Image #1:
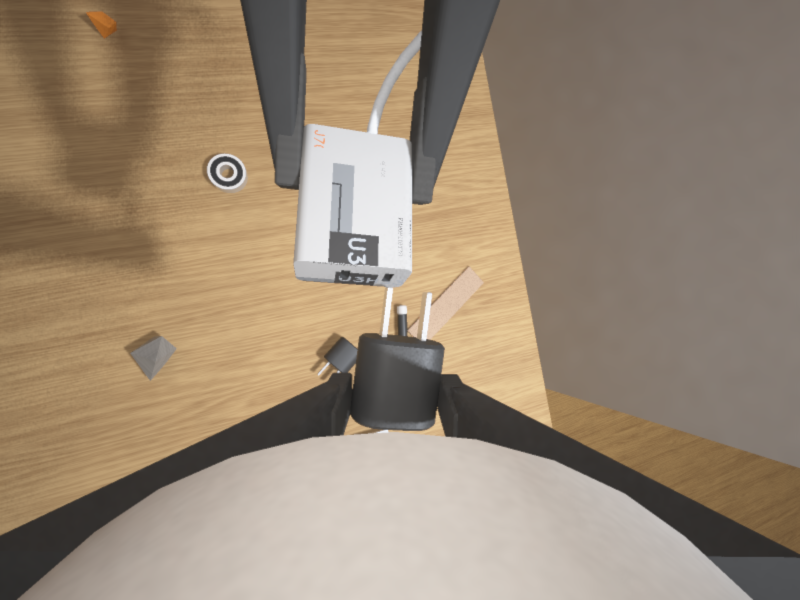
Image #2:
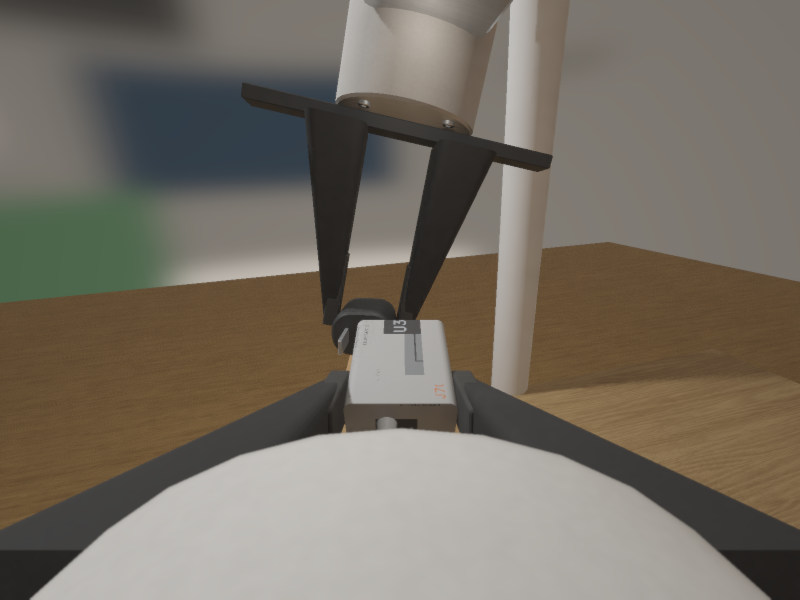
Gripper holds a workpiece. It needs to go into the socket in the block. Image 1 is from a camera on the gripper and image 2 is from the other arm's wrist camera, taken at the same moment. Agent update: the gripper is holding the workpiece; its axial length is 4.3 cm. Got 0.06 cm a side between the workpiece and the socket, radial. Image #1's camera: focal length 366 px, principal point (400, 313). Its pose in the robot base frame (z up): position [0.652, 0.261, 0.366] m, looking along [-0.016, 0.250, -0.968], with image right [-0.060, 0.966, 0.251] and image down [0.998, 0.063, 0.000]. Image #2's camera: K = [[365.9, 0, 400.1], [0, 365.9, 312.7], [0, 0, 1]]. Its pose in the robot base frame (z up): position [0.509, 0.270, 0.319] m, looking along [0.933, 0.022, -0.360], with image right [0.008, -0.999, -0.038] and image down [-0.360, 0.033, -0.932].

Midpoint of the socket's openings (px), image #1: (366, 276)
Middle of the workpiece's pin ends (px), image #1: (408, 289)
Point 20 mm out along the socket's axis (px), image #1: (364, 342)
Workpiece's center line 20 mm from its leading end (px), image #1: (400, 351)
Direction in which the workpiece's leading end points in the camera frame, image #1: [0.12, -0.99, -0.04]
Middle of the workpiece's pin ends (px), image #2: (355, 348)
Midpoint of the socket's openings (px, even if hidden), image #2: (390, 338)
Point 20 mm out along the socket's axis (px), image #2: (391, 310)
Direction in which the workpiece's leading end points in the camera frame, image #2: [-0.06, 0.29, -0.95]
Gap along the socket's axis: 1 mm
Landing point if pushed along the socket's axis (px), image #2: (354, 350)
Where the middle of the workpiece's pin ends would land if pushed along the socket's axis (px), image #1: (408, 285)
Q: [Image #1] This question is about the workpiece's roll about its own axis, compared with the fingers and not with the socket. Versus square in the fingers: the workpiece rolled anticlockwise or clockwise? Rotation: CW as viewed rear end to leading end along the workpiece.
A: Clockwise
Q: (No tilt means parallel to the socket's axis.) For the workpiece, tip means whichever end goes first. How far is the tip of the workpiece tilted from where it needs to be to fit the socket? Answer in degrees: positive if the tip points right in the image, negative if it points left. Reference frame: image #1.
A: +6°
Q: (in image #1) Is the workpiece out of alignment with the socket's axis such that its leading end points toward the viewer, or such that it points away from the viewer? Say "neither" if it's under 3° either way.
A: Toward
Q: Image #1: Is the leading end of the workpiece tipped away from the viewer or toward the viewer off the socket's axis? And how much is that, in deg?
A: 16° toward
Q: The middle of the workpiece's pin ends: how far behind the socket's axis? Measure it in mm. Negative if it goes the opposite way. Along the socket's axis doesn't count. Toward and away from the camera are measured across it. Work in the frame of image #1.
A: 9
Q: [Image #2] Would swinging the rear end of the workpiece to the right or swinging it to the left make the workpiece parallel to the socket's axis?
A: Left
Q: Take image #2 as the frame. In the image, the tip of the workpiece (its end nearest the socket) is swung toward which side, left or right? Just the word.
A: left
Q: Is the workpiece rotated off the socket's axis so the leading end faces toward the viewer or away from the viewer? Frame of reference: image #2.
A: Toward
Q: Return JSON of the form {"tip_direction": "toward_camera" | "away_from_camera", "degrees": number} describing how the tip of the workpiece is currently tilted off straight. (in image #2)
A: {"tip_direction": "toward_camera", "degrees": 16}
